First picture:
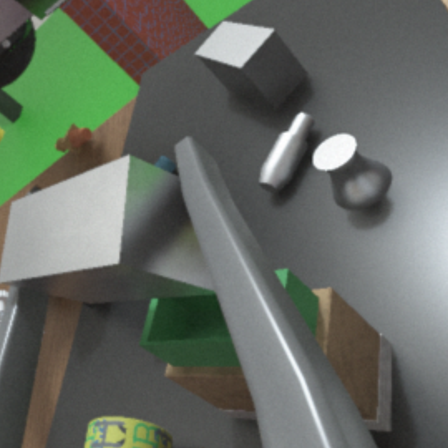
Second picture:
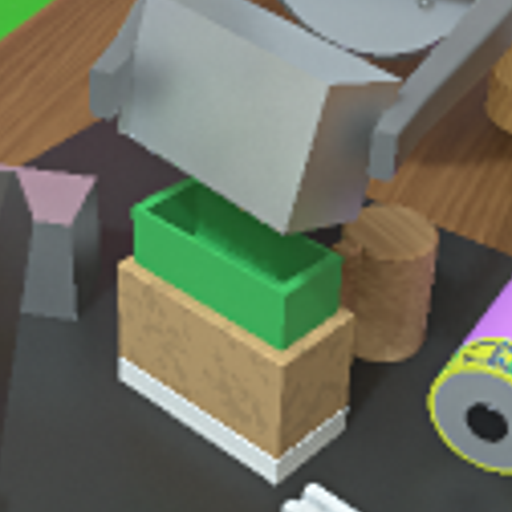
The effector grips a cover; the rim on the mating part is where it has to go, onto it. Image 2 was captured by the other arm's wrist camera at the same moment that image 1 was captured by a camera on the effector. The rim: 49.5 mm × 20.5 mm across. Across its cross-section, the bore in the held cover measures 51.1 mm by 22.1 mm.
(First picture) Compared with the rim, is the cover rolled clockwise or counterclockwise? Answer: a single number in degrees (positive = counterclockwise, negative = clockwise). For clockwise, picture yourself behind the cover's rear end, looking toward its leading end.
-3
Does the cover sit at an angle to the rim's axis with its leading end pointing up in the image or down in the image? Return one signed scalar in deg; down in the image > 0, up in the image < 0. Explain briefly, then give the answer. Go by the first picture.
Leading end at (151, 257)
30 mm back along its center line: (66, 230)
If it were straight, that would be at (76, 199)
The difference has a component of 30.4 px down in the image
At about 3.88 px/mm, that's 30.4 / 3.88 = 7.8 mm
Its rear end leans asin(7.8 / 30) = 15° that way, so its leading end points up in the image
So: -15
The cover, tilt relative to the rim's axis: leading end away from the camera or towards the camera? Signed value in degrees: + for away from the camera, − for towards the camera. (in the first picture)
8
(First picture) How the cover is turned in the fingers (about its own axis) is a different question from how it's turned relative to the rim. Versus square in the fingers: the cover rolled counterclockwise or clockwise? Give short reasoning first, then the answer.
Across its leading end, its midline runs from (148, 299) to (154, 217)
Square in the fingers, that would run from (161, 294) to (142, 223)
So it's rolled about 25° clockwise
So: Clockwise
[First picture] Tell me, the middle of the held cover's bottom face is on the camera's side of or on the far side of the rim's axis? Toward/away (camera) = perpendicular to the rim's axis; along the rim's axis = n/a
Far side
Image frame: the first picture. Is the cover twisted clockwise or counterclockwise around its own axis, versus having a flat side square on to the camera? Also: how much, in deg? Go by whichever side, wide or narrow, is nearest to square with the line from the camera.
18 degrees counterclockwise
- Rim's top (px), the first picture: (207, 310)
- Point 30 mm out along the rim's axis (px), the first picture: (139, 259)
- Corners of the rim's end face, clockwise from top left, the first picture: (154, 288), (287, 268), (278, 339), (138, 345)
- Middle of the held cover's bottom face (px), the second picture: (235, 174)
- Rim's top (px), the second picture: (236, 231)
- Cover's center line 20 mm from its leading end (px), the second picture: (257, 91)
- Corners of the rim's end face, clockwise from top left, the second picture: (132, 206), (192, 175), (342, 257), (285, 295)
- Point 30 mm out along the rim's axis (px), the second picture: (239, 122)
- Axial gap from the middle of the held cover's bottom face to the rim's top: 21.5 mm
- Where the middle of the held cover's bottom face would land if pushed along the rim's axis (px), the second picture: (233, 252)
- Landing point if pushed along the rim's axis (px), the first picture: (197, 292)
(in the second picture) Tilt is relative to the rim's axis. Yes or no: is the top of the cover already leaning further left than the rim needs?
no
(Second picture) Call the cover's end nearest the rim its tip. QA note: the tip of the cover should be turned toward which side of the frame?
Right
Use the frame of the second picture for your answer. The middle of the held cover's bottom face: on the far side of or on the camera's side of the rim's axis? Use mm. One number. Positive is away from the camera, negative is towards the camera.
-8.4
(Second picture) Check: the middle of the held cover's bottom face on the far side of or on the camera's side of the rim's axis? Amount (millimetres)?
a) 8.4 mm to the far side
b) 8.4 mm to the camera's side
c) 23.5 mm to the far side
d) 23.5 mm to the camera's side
b
